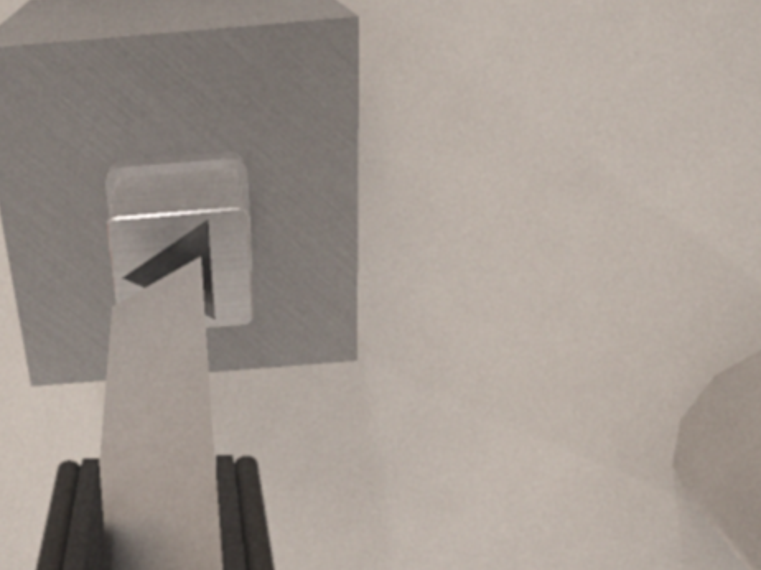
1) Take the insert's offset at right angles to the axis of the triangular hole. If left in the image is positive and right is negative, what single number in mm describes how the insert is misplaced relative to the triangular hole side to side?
+2.0 mm
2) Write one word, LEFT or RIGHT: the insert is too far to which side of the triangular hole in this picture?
LEFT
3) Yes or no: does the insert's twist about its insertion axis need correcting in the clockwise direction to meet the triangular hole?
No
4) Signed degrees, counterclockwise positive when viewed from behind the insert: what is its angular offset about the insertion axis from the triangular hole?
-3
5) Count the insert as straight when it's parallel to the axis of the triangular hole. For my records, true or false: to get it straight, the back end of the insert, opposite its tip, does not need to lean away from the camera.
True
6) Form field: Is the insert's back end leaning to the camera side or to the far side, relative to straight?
The back end leans 7° to the far side.
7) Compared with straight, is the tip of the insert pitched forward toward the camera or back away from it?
The tip is pitched forward toward the camera.
